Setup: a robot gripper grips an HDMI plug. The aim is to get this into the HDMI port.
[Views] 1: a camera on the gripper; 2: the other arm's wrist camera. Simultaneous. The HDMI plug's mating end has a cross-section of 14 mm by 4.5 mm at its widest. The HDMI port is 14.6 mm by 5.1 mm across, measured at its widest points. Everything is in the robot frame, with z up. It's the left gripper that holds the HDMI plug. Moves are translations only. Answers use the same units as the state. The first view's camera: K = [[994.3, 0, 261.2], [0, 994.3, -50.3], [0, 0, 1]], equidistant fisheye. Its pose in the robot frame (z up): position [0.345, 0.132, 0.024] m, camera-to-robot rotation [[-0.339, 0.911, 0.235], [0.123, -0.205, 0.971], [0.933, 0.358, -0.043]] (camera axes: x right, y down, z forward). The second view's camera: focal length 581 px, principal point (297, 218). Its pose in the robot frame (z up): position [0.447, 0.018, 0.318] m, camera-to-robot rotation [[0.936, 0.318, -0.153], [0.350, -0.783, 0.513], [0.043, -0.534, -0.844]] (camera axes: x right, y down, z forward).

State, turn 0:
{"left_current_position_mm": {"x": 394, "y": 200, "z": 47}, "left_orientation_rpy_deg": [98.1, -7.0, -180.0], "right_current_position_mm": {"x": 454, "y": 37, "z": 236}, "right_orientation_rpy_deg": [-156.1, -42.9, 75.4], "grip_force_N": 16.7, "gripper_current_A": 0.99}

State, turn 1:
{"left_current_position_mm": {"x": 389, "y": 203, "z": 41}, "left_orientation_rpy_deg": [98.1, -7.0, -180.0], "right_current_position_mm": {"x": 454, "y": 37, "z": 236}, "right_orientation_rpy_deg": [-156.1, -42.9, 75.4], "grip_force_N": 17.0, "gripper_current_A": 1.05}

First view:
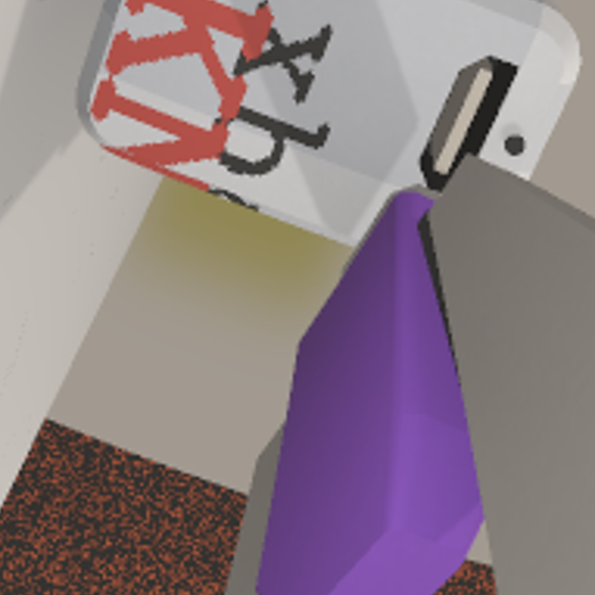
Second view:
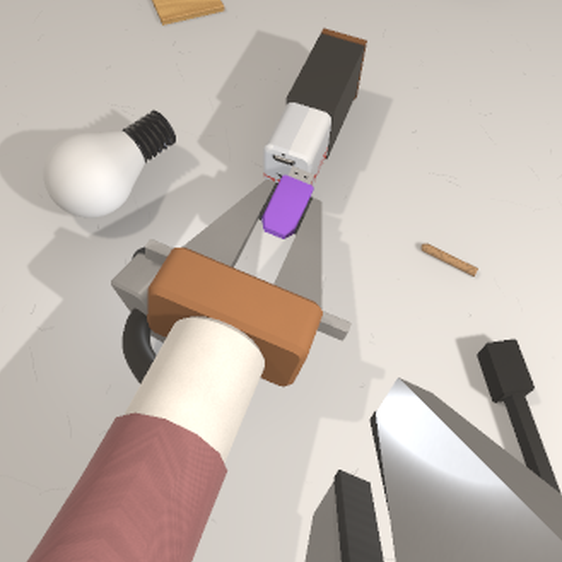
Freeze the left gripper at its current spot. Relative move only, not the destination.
{"x": 0, "y": 0, "z": 0}
